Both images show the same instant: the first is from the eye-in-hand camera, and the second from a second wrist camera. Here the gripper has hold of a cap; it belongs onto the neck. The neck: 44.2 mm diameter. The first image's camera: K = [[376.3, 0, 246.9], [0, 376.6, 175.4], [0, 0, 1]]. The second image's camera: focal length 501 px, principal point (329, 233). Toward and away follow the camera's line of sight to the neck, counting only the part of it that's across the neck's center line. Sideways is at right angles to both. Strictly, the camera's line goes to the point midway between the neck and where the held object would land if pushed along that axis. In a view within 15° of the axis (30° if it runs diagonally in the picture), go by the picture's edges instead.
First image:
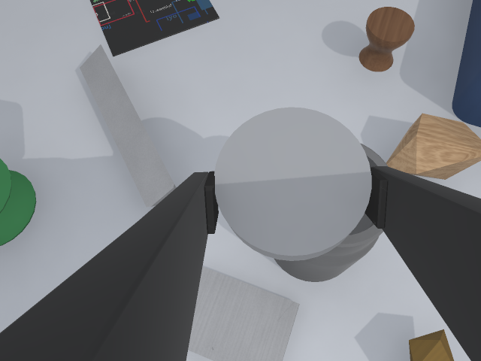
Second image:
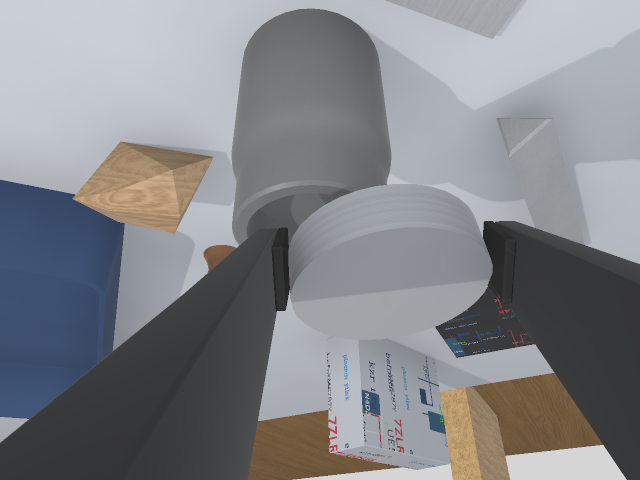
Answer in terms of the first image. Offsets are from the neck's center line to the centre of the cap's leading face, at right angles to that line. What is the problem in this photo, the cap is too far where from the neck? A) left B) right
A
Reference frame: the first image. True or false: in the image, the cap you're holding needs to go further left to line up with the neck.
False
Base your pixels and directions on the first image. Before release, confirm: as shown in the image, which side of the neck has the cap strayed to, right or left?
Left
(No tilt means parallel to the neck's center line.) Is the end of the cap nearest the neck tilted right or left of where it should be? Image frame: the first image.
right
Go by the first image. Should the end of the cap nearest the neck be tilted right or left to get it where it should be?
left
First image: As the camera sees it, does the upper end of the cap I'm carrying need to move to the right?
Yes
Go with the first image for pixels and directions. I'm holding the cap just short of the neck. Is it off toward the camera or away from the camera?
It's off toward the camera.
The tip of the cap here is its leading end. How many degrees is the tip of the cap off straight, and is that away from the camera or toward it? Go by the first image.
6°, away from the camera
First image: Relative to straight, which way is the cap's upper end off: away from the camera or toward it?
Its upper end is off toward the camera.
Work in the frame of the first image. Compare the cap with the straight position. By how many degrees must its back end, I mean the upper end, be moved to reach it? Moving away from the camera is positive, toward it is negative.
+6°
